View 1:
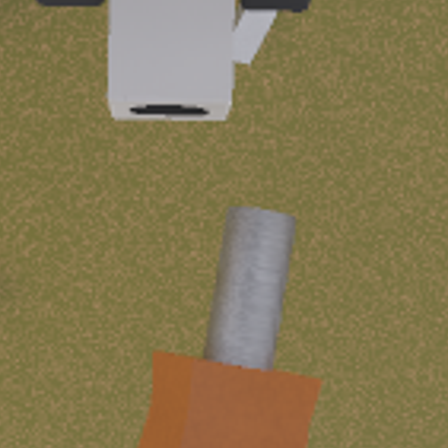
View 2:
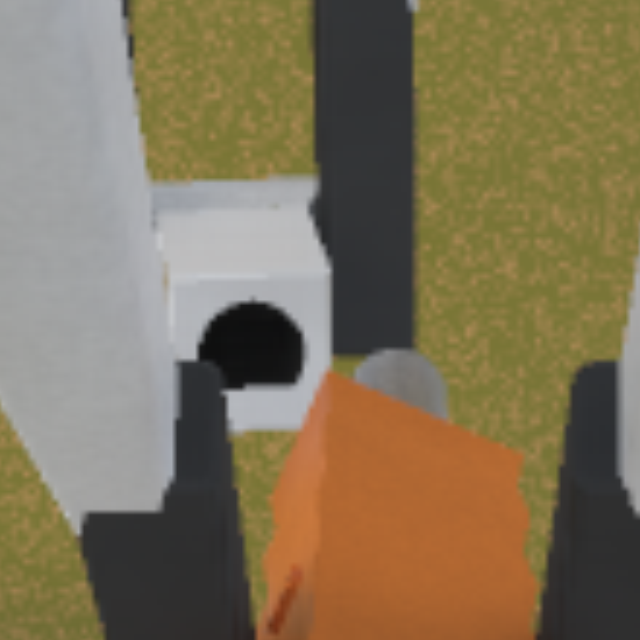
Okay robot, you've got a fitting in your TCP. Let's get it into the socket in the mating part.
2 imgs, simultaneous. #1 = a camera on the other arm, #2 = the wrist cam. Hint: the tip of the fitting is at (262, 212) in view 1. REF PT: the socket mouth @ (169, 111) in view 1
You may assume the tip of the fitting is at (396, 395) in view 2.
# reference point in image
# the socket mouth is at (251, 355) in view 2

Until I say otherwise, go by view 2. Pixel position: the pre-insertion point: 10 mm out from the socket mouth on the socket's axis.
(262, 395)
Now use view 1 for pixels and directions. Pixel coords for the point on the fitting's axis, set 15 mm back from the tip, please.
(240, 342)
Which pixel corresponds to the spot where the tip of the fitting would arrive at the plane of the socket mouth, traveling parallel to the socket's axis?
(264, 113)
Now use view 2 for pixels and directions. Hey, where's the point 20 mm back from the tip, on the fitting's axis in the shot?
(396, 489)
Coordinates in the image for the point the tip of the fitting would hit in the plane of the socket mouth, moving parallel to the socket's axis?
(378, 349)
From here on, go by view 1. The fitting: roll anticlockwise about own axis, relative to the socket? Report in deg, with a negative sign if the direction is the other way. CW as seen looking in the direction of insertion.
-24
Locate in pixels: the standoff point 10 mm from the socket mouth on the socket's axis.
(167, 198)
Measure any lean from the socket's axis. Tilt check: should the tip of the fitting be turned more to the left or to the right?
left
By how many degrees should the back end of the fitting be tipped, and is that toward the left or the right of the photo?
8°, toward the right.
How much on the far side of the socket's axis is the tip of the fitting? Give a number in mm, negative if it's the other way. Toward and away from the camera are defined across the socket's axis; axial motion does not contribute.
0
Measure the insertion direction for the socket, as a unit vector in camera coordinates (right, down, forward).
[0.03, -1.00, 0.05]
